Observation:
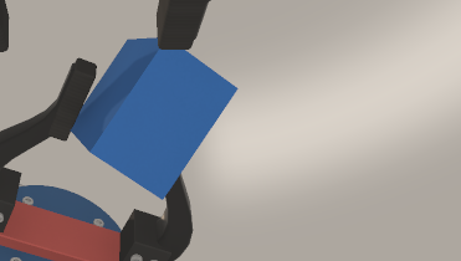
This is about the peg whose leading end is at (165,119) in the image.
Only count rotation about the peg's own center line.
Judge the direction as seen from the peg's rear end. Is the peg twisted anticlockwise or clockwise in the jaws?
Anticlockwise
